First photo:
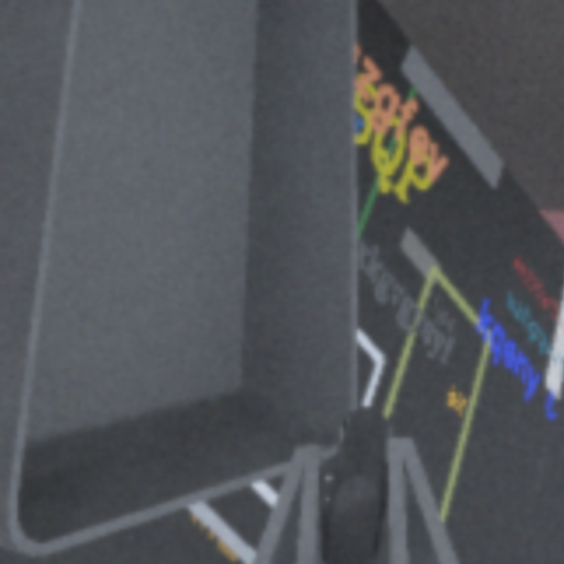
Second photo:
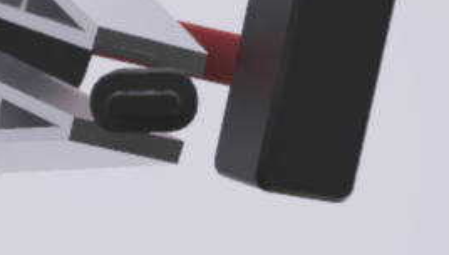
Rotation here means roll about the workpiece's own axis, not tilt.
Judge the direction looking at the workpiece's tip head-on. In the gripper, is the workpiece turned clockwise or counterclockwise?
counterclockwise

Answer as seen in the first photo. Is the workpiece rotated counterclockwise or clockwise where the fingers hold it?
clockwise
